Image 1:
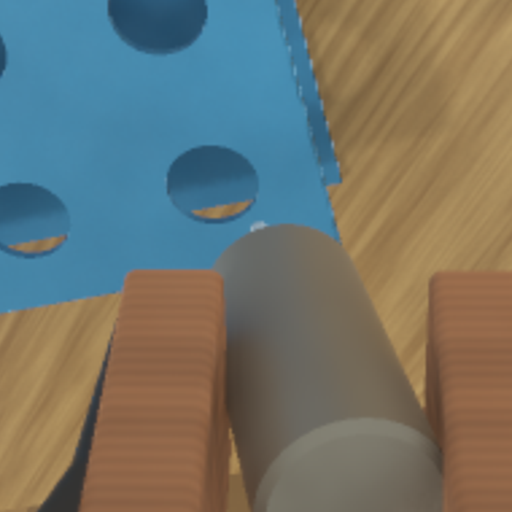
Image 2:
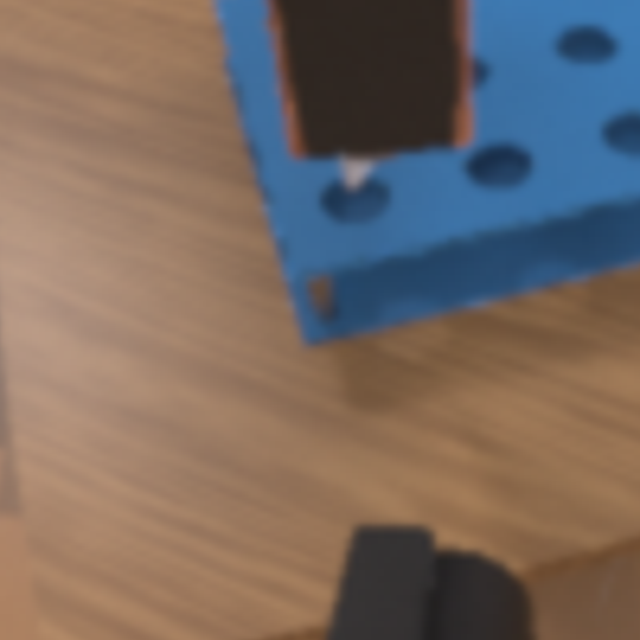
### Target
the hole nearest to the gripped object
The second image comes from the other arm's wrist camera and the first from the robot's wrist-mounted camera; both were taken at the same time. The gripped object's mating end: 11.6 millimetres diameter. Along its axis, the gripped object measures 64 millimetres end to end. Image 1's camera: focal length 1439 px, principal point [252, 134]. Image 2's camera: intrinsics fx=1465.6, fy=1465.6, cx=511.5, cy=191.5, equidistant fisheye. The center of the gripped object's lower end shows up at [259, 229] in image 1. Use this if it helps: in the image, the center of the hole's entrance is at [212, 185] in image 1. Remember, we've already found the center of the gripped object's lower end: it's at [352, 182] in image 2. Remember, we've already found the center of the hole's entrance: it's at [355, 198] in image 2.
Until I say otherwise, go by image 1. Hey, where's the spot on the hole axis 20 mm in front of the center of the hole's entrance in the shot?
[202, 270]
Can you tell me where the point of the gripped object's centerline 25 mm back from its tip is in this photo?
[289, 317]
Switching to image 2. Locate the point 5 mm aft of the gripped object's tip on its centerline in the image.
[355, 166]
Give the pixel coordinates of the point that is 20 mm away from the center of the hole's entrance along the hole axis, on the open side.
[346, 118]
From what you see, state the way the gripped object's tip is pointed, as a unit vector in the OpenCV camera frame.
[-0.19, 0.56, 0.81]
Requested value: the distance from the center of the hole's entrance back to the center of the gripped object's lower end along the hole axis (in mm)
11 mm
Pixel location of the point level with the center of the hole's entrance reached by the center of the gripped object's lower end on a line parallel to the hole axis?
[357, 225]
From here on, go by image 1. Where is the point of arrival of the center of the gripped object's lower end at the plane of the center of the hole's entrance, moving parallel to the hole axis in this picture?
[262, 184]
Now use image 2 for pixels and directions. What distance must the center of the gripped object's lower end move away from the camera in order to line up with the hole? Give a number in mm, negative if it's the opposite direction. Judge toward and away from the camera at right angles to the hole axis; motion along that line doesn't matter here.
7
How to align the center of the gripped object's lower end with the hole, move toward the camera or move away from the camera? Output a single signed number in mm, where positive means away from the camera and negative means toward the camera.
7
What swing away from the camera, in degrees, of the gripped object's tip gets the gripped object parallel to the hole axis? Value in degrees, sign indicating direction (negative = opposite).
-11
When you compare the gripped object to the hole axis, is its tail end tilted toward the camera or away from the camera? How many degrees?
toward, 11 degrees
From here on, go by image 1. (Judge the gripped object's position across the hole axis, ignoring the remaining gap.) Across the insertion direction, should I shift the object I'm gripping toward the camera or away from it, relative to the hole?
I should shift it away from the camera.
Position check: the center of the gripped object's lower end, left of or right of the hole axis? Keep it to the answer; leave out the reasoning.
right
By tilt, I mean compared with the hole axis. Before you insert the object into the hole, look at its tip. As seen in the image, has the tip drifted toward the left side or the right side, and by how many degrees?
The left side, 9 degrees
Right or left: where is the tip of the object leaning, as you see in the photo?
left
